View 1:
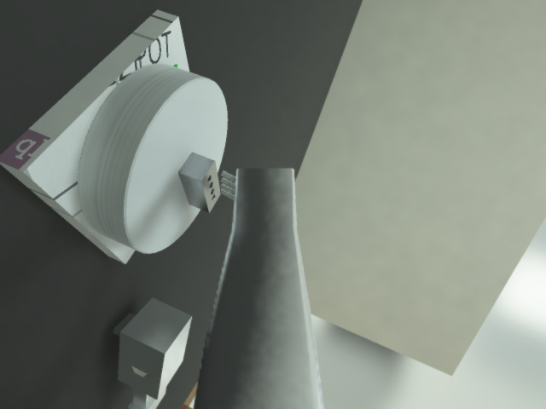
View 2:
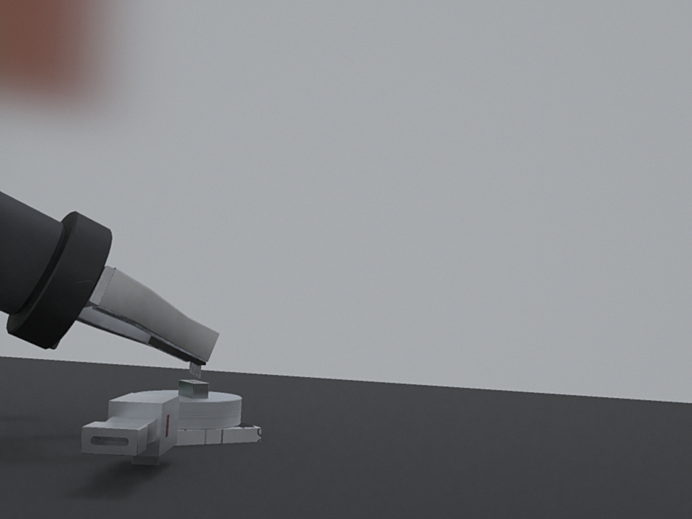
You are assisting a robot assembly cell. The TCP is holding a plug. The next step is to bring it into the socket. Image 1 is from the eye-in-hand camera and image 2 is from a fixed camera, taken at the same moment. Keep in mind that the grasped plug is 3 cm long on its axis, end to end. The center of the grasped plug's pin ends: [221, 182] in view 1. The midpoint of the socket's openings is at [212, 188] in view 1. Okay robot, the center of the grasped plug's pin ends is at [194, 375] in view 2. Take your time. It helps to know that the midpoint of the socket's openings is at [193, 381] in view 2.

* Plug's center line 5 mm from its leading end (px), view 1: [232, 187]
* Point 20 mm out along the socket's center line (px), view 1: [255, 205]
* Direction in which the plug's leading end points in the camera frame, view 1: [-0.88, -0.47, 0.03]
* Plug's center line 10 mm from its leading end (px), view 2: [195, 360]
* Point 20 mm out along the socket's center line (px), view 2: [195, 351]
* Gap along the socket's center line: 0.38 cm
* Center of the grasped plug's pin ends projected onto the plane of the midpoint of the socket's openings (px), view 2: [194, 381]
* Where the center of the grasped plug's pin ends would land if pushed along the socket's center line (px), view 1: [213, 178]
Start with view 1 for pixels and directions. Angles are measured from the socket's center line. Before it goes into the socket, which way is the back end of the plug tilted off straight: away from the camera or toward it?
The back end is tilted 6° away from the camera.
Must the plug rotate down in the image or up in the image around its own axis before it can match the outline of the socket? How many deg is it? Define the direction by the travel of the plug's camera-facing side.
0°
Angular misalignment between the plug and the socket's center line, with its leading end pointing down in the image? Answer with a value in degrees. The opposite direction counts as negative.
-6
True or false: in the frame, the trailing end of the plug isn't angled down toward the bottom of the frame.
False
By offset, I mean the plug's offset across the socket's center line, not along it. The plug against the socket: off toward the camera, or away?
toward the camera
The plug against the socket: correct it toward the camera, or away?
away
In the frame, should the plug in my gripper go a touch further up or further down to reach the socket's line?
down
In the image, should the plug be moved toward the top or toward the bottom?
Bottom
